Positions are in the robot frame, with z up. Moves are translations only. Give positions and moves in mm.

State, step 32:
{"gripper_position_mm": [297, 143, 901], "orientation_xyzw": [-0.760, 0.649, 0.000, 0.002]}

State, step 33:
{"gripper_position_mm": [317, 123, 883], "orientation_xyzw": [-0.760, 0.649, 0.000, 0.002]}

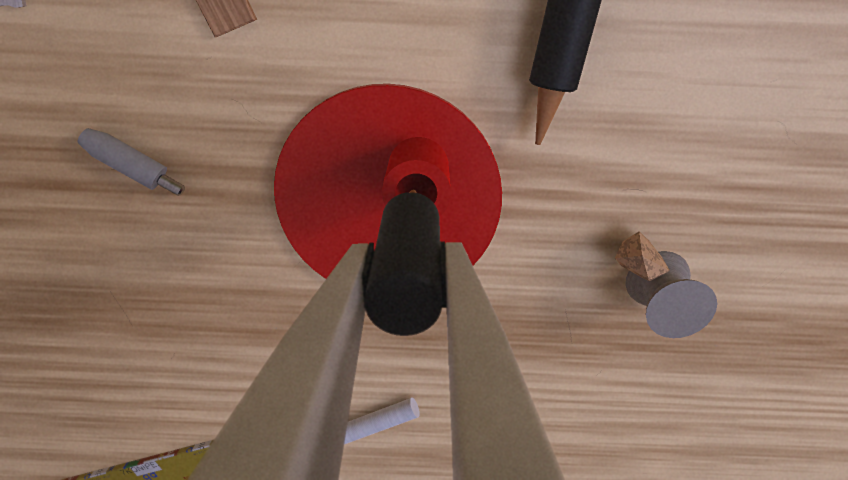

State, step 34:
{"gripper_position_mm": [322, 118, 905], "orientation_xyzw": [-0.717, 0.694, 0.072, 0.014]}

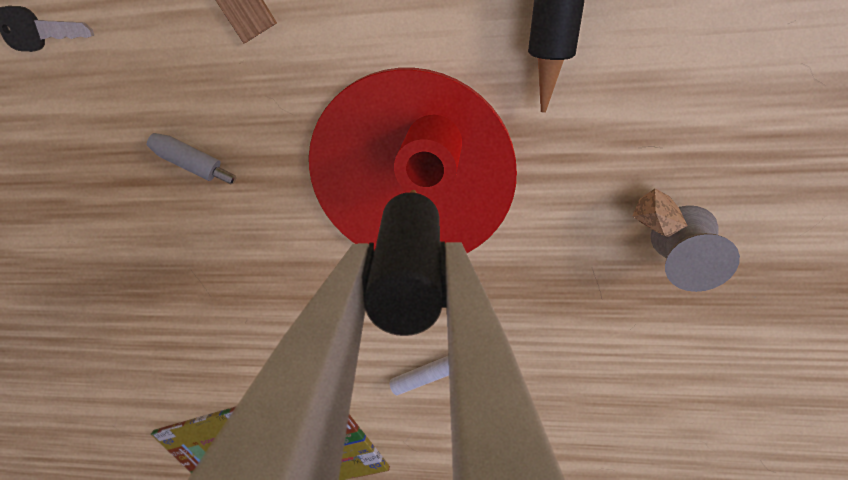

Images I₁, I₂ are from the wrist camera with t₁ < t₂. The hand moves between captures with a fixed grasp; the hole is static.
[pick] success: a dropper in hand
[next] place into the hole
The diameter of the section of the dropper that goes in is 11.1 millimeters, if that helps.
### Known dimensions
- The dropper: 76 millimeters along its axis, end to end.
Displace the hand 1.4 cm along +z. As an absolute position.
[322, 118, 919]

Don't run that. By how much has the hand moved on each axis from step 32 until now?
[25, -25, 4]
